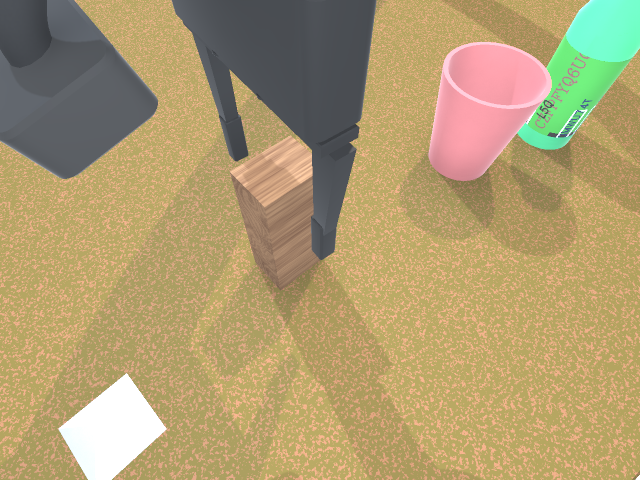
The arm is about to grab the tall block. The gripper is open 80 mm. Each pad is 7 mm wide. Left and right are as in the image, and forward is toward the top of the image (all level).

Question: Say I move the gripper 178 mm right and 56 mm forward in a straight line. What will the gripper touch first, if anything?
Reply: The cup
